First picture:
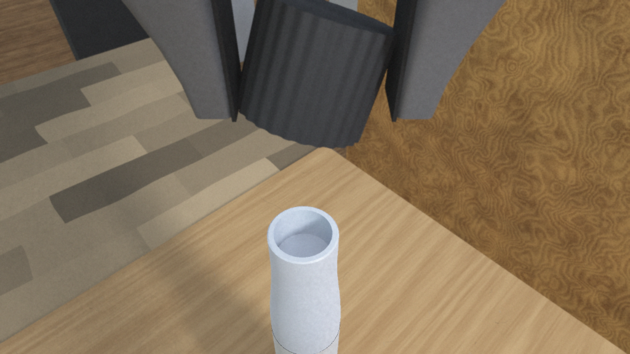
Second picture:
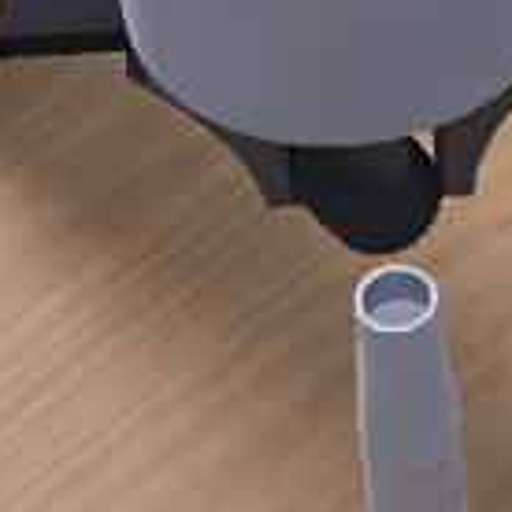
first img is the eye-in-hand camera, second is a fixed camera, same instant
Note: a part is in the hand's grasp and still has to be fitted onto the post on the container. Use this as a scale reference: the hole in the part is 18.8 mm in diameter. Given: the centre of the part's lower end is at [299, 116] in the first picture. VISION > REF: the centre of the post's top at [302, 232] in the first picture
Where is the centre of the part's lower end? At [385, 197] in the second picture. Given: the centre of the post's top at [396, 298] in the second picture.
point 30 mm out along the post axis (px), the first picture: [300, 138]
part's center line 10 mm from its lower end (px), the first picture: [314, 65]
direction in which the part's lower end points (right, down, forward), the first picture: [-0.29, 0.84, 0.47]
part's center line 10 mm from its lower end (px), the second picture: [367, 179]
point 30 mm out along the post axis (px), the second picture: [386, 207]
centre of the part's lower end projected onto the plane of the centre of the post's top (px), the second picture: [396, 303]
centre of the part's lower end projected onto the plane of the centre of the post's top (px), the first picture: [303, 228]
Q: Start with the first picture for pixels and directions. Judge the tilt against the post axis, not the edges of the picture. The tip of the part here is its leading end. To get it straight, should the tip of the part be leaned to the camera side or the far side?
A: Lean it 15° to the far side.
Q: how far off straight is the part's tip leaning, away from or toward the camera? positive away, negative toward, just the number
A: -15°
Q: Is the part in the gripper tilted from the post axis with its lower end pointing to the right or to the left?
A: left
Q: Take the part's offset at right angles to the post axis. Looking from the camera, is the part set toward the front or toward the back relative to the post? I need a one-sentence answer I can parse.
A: It is set toward the back.
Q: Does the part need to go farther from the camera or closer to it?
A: Closer to the camera, by 1 mm.
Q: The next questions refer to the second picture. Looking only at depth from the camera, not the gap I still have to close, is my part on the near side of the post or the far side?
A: It's on the near side.
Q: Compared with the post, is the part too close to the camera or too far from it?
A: Too close
